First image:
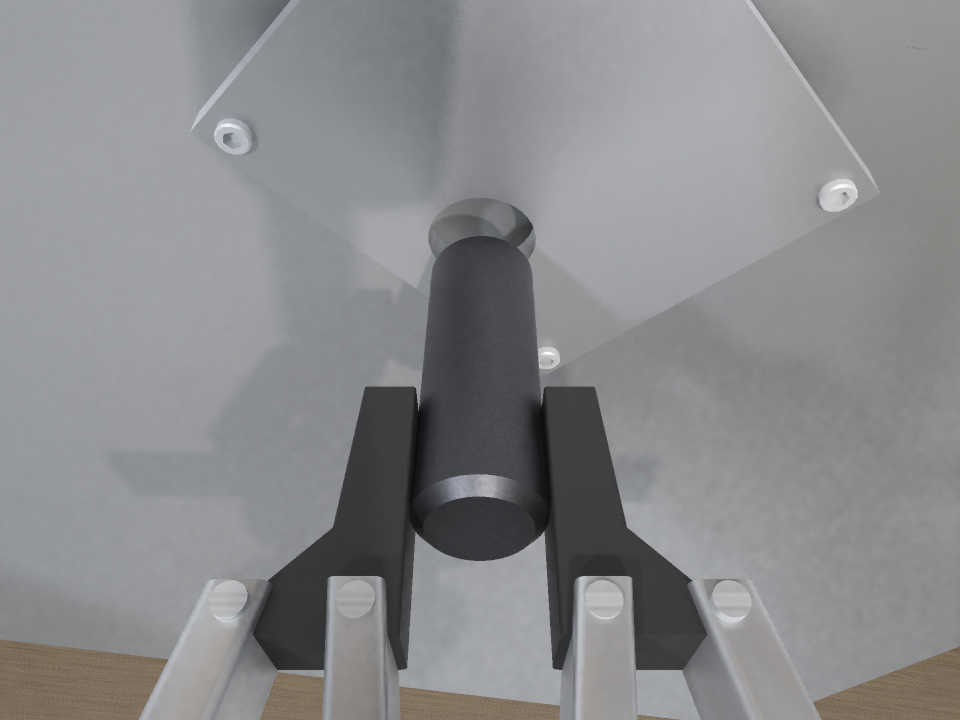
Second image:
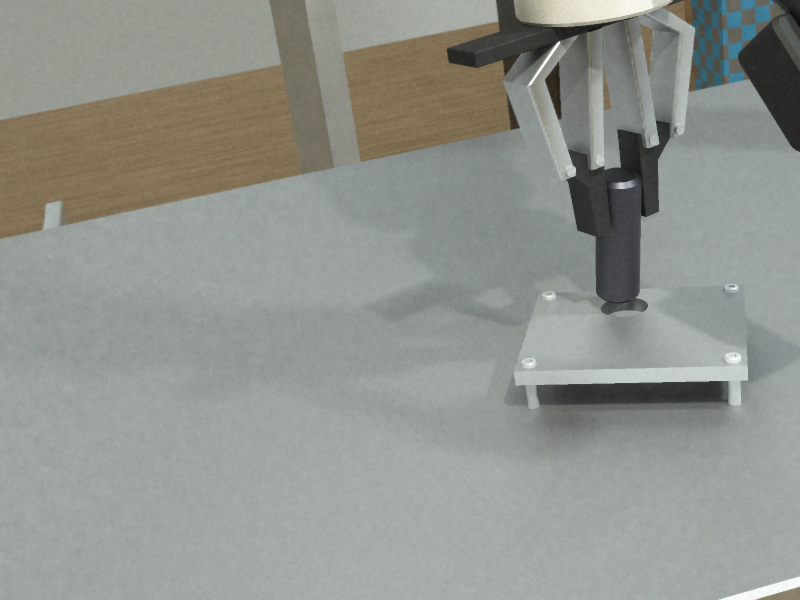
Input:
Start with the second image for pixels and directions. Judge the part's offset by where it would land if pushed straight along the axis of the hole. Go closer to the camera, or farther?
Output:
Closer.
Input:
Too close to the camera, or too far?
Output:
Too far.
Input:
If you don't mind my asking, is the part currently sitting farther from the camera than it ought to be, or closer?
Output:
farther
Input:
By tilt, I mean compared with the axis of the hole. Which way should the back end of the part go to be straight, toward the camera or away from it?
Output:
Away from the camera, by 6.9°.
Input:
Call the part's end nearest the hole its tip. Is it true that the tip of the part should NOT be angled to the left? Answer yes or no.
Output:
yes
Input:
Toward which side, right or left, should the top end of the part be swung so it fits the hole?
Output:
left
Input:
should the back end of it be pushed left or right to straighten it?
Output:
left
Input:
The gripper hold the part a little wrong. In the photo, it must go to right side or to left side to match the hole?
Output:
Right side
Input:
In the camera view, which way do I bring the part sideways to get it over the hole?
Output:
To the right
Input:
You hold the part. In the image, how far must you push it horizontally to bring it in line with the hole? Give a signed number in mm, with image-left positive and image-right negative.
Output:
-2.4 mm
